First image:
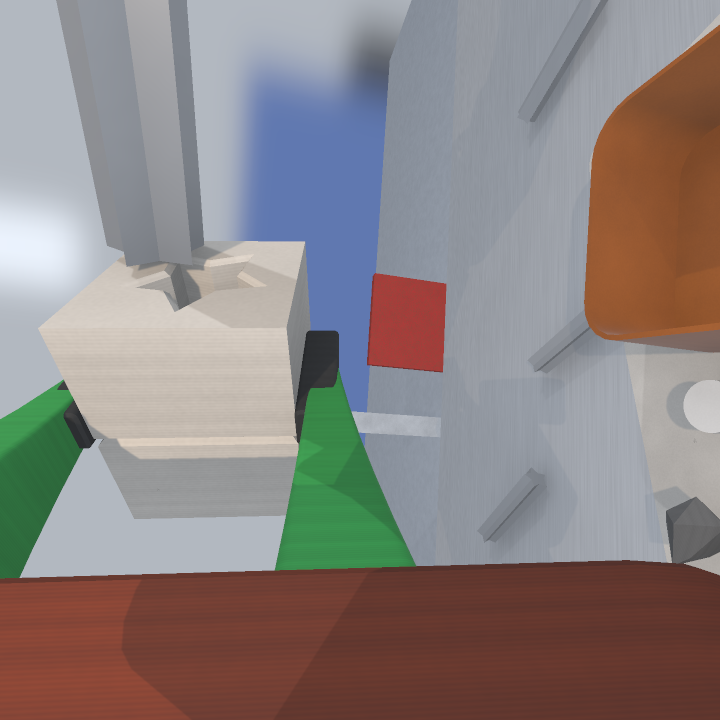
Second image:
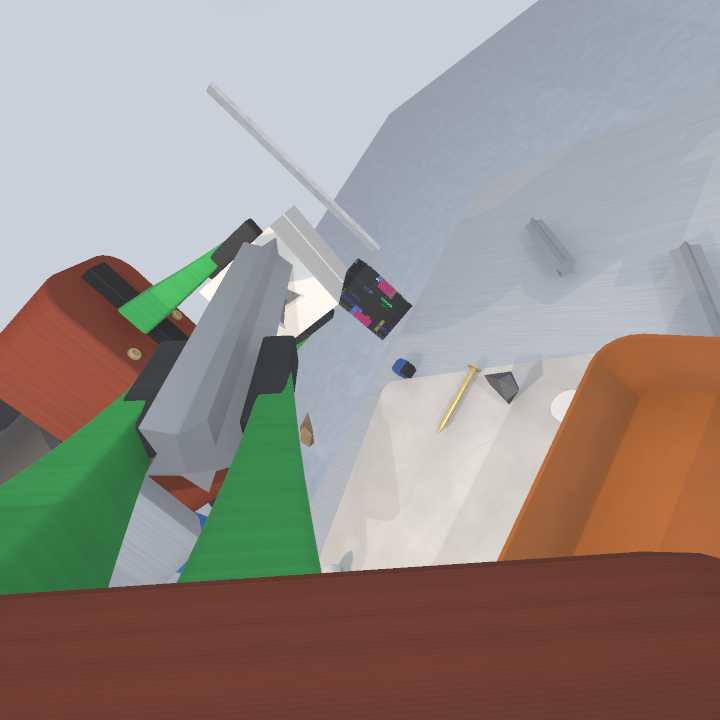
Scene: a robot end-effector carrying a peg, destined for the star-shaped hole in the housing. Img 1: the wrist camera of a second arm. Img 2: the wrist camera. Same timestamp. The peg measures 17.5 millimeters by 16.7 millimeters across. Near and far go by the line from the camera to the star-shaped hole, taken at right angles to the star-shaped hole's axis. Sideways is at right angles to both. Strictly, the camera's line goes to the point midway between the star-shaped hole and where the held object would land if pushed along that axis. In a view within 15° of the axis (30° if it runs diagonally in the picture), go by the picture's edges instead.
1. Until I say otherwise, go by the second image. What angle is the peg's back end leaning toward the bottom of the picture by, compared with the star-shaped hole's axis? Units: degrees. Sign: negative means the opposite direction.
+5
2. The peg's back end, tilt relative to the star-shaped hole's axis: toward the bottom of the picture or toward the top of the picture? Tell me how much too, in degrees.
5 degrees down
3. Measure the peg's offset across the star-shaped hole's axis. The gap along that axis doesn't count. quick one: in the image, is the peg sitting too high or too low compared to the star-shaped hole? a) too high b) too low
a
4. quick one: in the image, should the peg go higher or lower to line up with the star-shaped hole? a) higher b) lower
b
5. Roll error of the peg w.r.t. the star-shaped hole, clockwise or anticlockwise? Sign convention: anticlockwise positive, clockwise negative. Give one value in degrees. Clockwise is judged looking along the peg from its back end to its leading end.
-14
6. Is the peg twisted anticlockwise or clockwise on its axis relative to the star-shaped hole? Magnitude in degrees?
14 degrees clockwise
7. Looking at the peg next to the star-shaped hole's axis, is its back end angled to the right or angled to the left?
right
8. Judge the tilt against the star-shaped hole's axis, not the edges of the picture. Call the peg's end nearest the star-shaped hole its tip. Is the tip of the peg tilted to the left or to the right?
The tip is tilted to the left.
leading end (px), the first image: (158, 250)
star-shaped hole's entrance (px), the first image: (199, 275)
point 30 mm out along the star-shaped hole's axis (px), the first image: (154, 72)
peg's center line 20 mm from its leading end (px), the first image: (142, 136)
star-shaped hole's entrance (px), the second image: (269, 297)
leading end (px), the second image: (265, 260)
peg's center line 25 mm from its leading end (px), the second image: (253, 291)
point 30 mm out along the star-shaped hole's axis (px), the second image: (245, 333)
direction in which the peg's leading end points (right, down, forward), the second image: [-0.06, -0.56, 0.83]
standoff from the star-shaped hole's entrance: 1.1 mm
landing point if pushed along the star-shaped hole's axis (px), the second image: (266, 259)
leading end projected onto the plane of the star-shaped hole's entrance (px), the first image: (159, 256)
